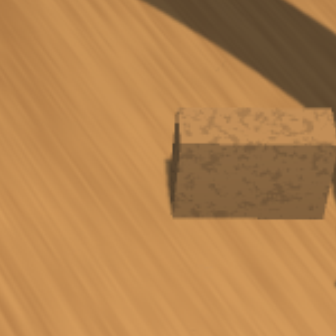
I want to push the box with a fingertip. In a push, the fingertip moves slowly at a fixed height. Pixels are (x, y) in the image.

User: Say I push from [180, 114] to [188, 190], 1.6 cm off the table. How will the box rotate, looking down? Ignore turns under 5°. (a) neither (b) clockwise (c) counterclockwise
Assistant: c
